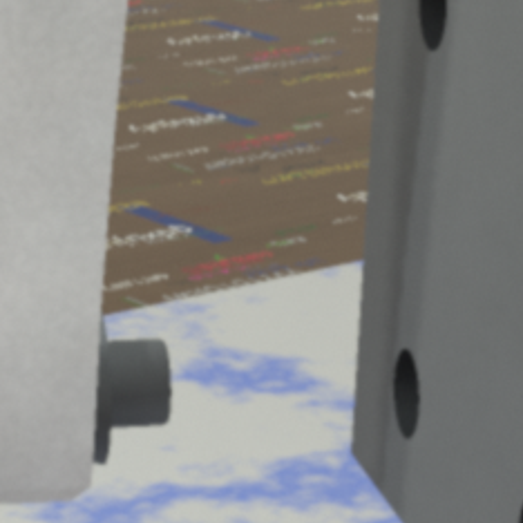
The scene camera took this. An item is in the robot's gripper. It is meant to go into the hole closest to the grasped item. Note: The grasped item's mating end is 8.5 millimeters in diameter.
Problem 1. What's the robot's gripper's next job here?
Swing the item's tail end 3° to the near side, pivoting on its tip. Shift the item 1.9 mm toward the bottom of the picture and 5.7 mm to the near side. Then push it straight in.
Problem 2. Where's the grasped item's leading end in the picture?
(164, 381)
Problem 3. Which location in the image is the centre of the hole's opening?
(406, 393)
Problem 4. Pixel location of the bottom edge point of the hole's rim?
(407, 439)
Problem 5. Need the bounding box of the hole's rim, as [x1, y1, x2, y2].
[393, 348, 419, 439]
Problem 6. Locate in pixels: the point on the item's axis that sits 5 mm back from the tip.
(114, 384)
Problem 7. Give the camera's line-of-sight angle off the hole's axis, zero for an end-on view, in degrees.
73
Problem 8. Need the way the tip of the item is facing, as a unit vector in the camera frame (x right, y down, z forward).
[0.97, -0.03, 0.22]
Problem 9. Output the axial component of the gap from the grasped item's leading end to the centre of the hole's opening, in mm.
22.9
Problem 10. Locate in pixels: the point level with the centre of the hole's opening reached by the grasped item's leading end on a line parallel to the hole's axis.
(389, 374)
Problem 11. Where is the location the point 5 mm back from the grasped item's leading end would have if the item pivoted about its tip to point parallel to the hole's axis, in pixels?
(114, 383)
